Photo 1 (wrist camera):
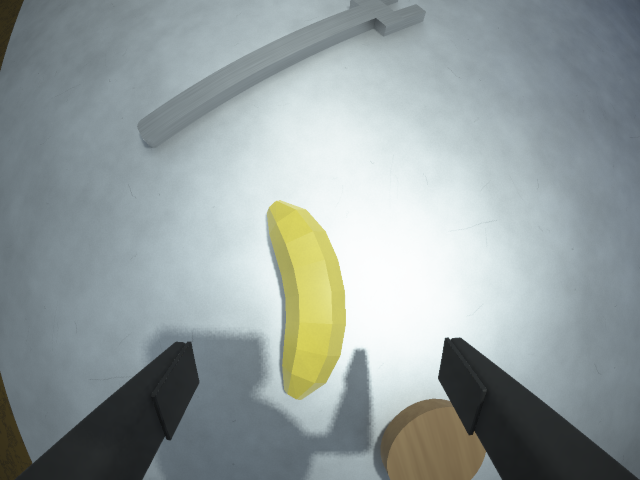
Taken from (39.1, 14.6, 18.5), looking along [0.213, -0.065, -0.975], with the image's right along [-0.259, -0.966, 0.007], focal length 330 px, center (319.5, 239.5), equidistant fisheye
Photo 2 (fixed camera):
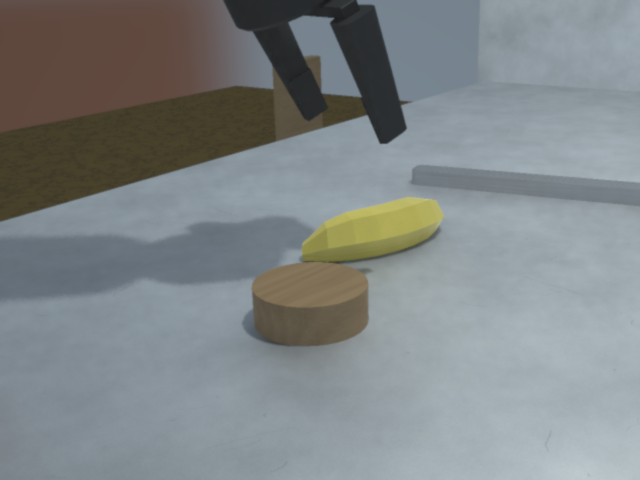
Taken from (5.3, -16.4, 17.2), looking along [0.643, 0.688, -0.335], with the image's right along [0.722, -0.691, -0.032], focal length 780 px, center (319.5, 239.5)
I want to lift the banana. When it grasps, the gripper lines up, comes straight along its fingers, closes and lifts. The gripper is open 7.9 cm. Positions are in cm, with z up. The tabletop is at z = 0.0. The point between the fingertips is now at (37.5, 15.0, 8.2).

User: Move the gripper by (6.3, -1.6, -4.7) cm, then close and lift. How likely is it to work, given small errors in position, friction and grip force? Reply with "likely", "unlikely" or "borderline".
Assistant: unlikely
